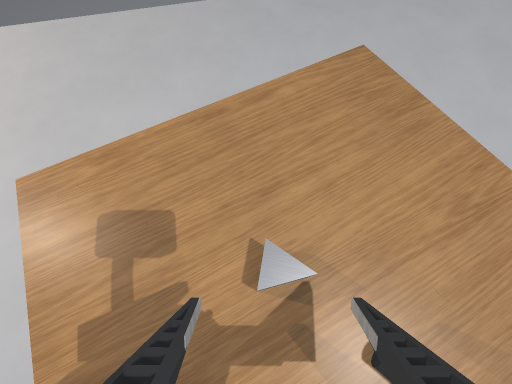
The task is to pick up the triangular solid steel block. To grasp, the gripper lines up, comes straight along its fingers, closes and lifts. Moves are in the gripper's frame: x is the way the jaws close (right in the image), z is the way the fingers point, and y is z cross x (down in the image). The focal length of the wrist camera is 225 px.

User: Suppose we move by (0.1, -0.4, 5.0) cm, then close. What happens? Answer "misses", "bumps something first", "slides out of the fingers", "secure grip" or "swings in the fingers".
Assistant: secure grip

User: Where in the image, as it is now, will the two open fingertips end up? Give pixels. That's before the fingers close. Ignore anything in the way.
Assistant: (217, 259) and (328, 259)

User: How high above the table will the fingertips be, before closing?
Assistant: 0.7 cm

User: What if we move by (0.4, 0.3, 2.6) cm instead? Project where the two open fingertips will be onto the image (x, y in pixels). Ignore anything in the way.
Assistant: (214, 283) and (341, 283)

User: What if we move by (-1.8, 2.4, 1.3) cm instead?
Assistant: (181, 321) and (314, 321)

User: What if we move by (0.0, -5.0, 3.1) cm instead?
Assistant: (208, 211) and (337, 210)
